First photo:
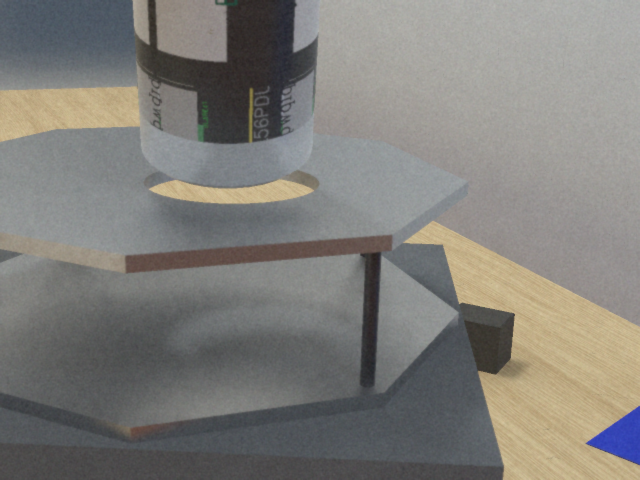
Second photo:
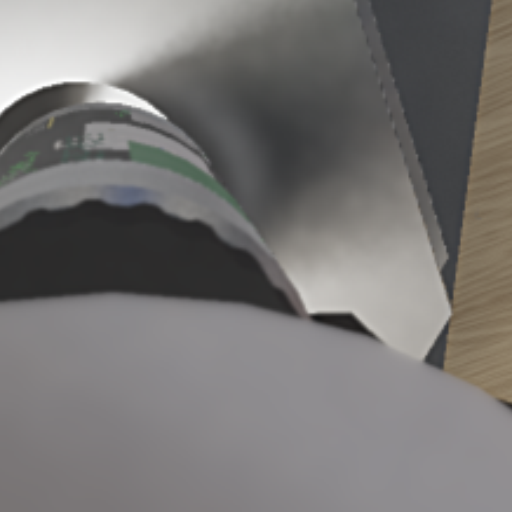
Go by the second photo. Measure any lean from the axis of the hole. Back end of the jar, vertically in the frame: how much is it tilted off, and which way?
2°, up

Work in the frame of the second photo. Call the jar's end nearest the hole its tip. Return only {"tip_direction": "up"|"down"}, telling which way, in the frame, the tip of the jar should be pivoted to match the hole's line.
{"tip_direction": "up"}

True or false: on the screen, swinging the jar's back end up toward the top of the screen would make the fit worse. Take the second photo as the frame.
True

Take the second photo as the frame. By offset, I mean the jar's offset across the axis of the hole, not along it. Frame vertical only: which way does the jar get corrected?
Toward the top

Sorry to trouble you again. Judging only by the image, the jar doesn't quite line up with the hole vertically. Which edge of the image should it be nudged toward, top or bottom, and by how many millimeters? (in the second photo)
Top, 1 mm

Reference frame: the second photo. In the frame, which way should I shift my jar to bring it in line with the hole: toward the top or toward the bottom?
top

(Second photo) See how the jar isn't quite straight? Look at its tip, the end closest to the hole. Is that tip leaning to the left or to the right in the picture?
Left

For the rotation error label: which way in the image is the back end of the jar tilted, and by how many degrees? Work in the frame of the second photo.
Right, 16°

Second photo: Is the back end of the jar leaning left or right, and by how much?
Right, 16°

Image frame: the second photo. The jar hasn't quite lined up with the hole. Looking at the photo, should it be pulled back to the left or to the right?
It should be pulled back to the left.
